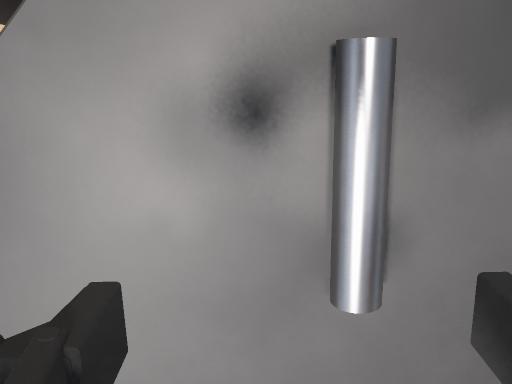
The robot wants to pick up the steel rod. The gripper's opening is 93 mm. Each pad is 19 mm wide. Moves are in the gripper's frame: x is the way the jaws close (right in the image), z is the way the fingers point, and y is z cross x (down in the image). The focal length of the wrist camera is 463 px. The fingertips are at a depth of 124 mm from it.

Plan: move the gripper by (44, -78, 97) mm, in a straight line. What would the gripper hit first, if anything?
Nothing
